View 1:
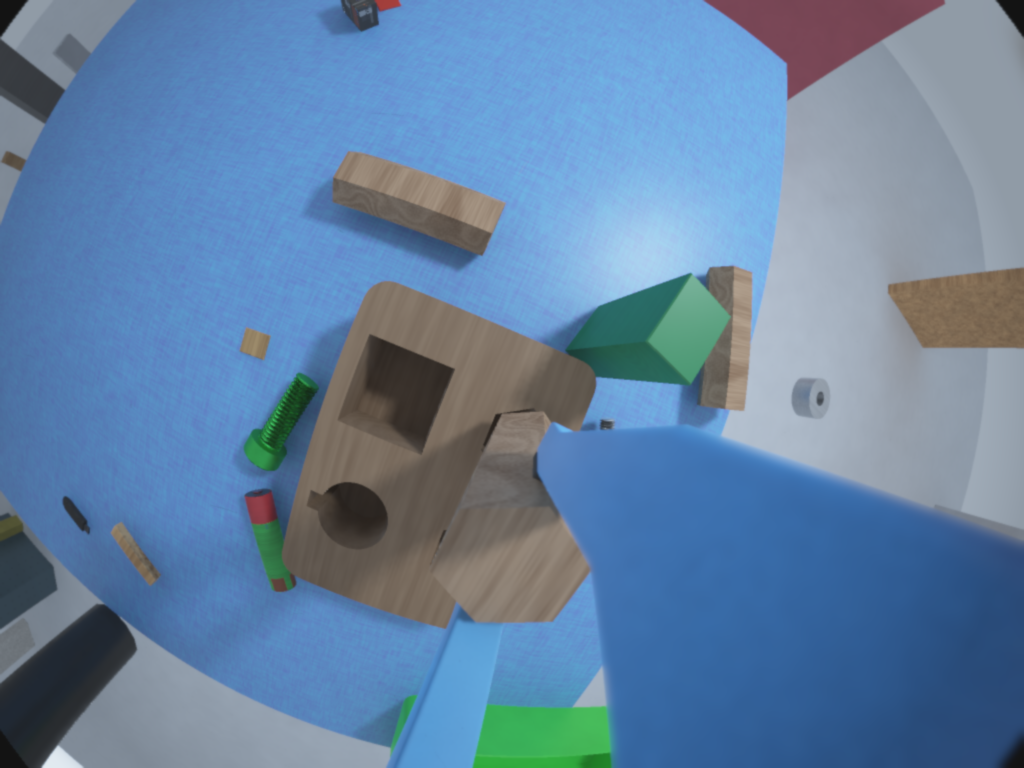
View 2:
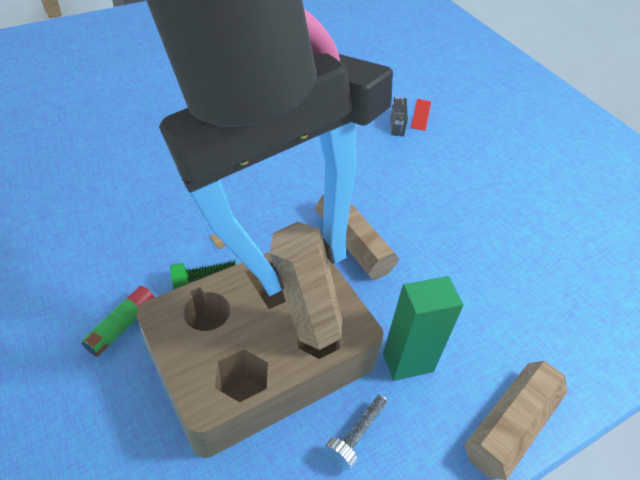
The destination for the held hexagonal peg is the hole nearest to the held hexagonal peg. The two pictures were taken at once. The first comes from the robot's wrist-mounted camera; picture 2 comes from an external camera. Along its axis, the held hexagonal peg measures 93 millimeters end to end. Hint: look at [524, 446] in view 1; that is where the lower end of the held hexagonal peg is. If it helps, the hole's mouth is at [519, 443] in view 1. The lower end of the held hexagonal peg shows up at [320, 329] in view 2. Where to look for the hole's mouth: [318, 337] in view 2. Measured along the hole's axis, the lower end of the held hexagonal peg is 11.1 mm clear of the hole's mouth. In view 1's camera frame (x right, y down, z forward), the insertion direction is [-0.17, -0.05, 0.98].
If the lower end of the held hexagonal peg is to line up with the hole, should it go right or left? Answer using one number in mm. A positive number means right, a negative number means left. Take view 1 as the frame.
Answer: -0.5
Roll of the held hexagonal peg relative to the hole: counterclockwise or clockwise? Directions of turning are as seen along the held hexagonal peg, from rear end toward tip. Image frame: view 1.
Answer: Clockwise
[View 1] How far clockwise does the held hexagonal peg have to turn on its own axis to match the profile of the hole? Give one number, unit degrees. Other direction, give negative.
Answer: -4
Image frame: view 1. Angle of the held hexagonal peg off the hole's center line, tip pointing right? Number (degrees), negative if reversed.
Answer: 14
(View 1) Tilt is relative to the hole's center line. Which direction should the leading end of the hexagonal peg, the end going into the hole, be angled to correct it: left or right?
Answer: left
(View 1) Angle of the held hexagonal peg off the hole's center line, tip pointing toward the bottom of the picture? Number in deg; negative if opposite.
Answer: -5
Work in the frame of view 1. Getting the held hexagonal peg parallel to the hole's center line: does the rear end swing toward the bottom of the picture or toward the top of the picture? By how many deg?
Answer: Up, 5°
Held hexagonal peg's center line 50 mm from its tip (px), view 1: [519, 492]
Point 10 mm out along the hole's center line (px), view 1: [523, 448]
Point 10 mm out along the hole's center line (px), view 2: [319, 330]
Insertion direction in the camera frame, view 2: [-0.06, 0.66, 0.75]
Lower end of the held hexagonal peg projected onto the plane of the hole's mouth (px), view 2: [319, 337]
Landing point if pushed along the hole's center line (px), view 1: [520, 441]
